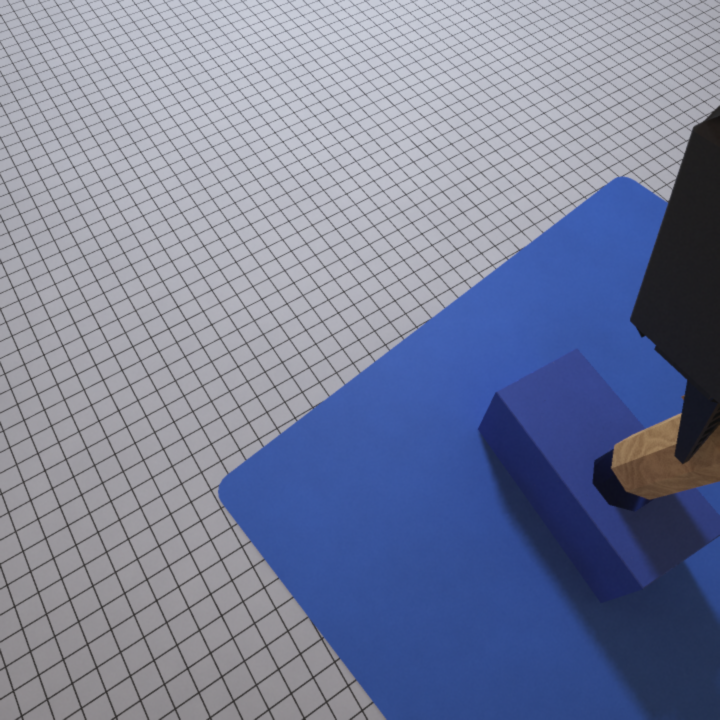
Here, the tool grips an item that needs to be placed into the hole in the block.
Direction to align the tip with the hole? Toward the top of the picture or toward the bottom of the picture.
down

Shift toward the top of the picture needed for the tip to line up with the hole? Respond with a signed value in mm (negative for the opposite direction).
-2.6

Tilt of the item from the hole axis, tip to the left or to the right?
left

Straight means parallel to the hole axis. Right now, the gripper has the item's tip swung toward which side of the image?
Left

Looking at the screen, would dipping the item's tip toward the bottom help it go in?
Yes

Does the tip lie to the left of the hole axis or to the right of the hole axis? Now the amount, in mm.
right, 4.0 mm
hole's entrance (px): (623, 479)
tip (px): (641, 466)
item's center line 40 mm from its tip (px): (703, 444)
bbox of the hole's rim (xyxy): [592, 449, 654, 510]
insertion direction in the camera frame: [-0.01, 0.48, 0.88]
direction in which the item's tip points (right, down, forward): [-0.16, 0.37, 0.91]
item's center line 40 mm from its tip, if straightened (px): (685, 432)
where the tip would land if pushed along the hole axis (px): (631, 474)
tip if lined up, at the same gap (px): (633, 472)
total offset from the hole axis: 4.8 mm
